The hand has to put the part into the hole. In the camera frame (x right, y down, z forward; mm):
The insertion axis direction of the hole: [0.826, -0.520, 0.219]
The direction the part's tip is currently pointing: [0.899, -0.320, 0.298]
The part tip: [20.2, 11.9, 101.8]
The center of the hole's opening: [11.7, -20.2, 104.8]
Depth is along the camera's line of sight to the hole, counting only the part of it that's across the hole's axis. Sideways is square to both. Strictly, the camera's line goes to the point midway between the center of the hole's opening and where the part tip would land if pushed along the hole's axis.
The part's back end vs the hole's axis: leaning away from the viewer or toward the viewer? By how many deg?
toward, 5.7°
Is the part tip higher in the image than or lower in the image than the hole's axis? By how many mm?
lower, 31.6 mm
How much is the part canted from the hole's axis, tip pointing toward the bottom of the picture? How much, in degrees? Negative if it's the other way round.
11.8
